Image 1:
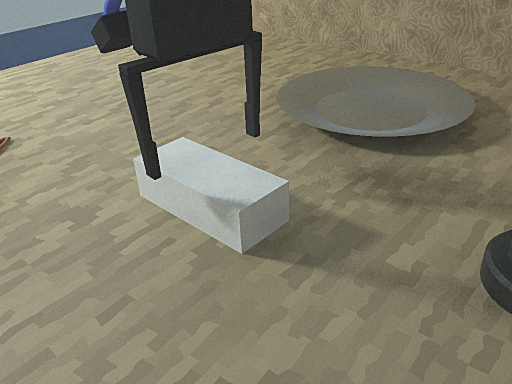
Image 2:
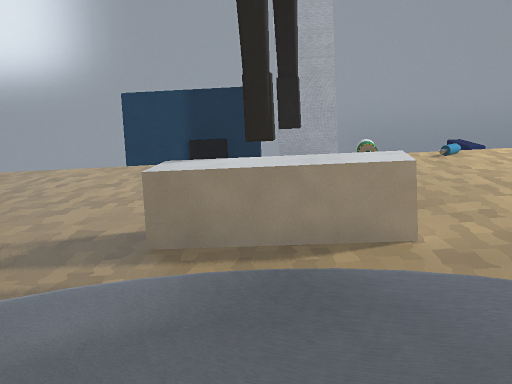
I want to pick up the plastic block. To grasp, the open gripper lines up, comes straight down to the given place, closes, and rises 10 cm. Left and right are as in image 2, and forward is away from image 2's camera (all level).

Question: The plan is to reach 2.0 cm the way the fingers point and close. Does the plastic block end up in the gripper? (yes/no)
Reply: yes
